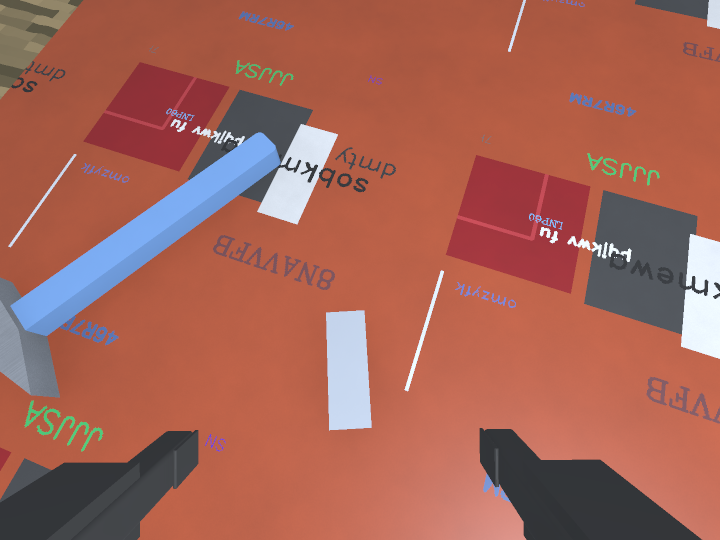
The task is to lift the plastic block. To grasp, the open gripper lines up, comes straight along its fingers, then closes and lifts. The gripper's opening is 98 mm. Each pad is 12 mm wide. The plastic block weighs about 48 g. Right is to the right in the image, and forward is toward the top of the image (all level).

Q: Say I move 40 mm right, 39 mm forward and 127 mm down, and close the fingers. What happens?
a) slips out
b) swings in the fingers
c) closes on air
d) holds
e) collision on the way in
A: e

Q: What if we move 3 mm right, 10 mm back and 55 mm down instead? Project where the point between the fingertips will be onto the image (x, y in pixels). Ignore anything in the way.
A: [352, 462]

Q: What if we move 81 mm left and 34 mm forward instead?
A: [129, 347]
